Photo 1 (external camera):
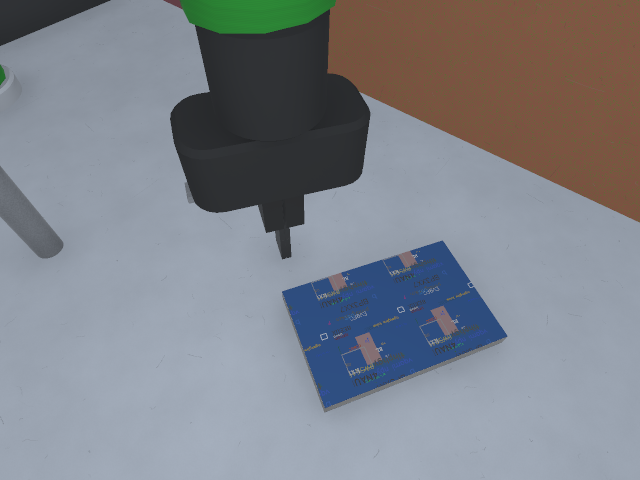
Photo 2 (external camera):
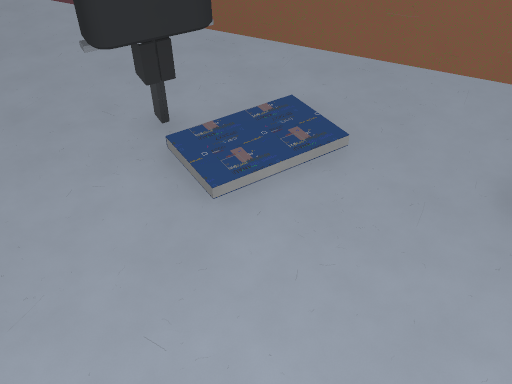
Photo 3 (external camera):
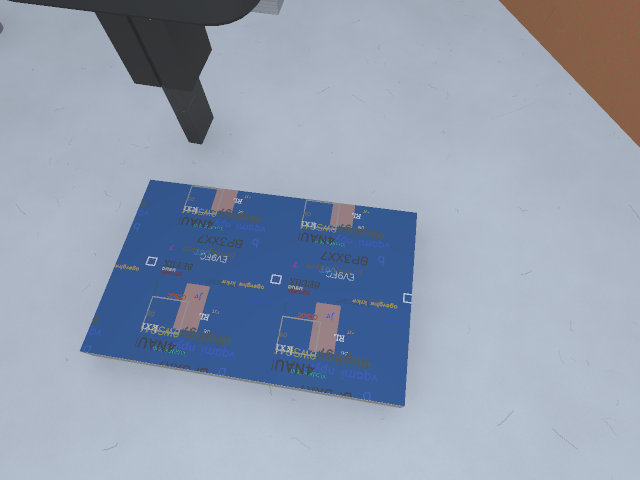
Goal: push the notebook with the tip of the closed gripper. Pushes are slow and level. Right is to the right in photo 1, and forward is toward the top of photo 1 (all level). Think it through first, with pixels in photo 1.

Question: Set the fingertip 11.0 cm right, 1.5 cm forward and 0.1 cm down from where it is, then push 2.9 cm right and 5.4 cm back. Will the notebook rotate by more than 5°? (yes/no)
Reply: Center of mass: (390, 316)
Path: (405, 237) to (447, 289)
Looking along the push, its line passes 5.7 cm left of the center of mass.
Pushing on the left turns it clockwise.
Answer: yes
